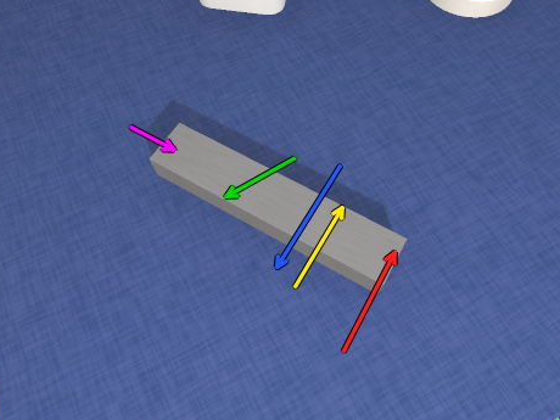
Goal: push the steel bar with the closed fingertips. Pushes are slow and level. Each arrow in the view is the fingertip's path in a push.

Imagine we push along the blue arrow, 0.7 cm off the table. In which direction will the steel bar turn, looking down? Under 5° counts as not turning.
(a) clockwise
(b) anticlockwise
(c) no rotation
a

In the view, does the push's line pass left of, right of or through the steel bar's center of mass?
Right of it

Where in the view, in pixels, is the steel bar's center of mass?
[273, 204]

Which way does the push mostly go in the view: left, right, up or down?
down
